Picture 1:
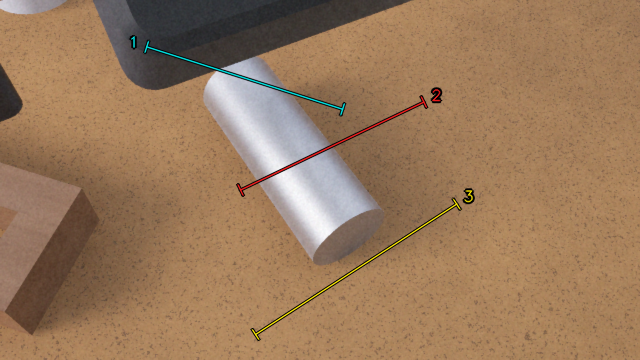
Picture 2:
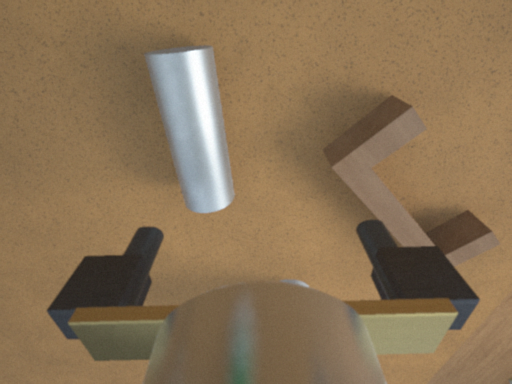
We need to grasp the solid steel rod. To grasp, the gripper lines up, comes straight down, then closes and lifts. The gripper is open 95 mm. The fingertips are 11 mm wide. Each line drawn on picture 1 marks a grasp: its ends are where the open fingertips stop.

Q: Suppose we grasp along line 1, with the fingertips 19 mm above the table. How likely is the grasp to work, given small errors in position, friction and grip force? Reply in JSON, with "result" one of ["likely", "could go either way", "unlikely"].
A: {"result": "unlikely"}
